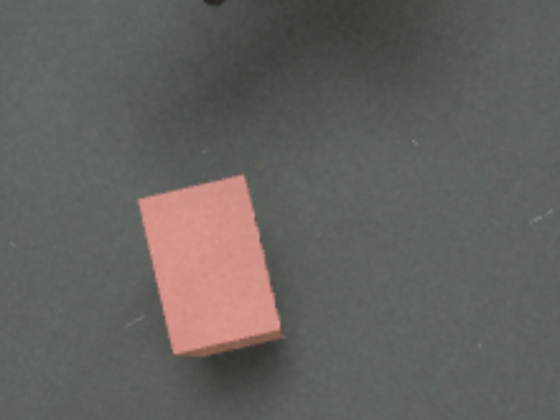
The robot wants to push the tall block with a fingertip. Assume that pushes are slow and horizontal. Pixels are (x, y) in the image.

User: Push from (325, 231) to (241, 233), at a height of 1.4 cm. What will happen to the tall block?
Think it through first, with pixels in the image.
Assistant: In the image, it goes mostly left.
The center of mass is at (220, 277). Projected to the push's height, it's at (226, 285).
The push's line passes above the center of mass.
Pushing left, above the center of mass, turns it counterclockwise.
Answer: It slides, and turns counterclockwise by about 20° (seen from above).
